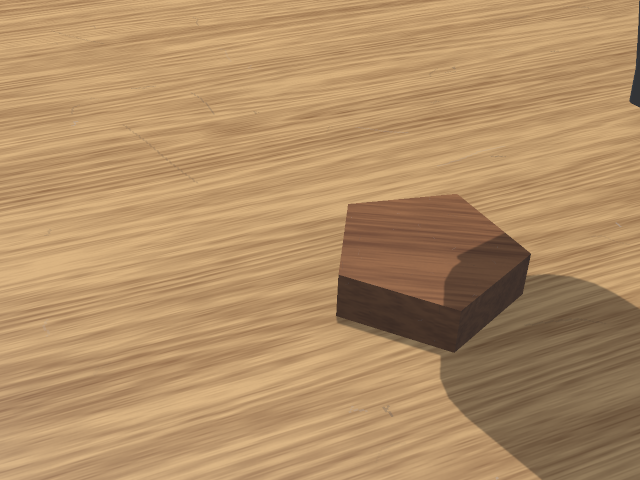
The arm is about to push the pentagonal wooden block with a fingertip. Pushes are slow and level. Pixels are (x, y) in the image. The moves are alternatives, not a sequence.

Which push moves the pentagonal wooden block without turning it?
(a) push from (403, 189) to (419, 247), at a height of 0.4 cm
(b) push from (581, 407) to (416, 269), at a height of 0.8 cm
(a)

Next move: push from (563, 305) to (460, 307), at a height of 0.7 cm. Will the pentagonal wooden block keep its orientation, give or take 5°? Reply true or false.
false

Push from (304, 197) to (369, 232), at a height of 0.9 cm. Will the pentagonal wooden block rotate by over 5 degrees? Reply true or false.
false

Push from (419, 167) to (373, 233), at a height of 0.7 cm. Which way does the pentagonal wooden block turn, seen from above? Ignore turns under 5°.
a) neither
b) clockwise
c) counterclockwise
c

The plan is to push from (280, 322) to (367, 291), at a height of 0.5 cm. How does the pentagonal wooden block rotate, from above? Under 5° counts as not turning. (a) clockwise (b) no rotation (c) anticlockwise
b

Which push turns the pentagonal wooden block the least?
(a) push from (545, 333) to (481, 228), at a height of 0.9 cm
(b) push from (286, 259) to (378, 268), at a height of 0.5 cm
(b)
